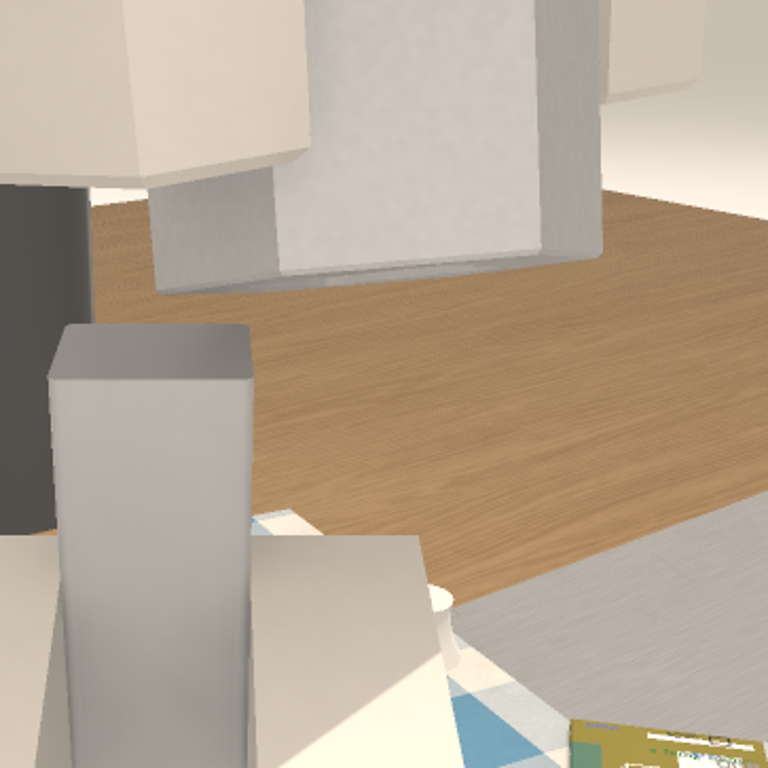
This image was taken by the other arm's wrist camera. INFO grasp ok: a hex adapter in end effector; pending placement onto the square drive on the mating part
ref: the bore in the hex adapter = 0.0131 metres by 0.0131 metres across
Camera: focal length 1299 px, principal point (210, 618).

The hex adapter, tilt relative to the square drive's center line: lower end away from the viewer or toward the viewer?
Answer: Toward
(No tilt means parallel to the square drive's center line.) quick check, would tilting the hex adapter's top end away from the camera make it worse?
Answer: yes
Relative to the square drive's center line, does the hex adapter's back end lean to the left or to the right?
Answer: Left
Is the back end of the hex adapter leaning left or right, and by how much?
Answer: Left, 5°
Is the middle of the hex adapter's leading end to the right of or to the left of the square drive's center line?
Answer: Right
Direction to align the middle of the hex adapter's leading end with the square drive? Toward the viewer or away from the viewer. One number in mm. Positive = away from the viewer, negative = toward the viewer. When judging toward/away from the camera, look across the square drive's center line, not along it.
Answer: -1
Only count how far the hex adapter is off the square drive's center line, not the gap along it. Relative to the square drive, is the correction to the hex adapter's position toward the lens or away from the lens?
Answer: Toward the lens
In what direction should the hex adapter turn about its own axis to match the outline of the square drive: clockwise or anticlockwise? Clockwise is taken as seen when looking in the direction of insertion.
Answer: Anticlockwise
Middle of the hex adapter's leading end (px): (379, 276)
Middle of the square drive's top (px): (154, 349)
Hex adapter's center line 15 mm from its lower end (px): (366, 26)
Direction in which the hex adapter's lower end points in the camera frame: [0.08, 0.97, 0.21]
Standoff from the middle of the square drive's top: 5 mm
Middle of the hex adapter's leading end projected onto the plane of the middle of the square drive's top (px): (375, 346)
